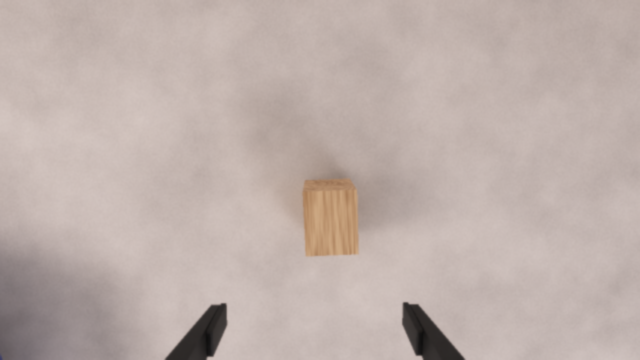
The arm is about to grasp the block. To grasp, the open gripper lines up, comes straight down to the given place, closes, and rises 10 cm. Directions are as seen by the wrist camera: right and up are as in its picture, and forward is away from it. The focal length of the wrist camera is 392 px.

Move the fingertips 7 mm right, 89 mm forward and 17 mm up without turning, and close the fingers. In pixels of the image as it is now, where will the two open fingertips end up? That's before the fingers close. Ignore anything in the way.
[282, 220] and [379, 220]

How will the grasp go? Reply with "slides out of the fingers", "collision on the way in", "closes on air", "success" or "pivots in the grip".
success

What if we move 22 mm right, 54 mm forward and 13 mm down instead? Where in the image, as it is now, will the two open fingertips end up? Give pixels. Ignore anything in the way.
[310, 299] and [427, 299]

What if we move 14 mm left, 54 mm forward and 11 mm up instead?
[223, 244] and [341, 244]
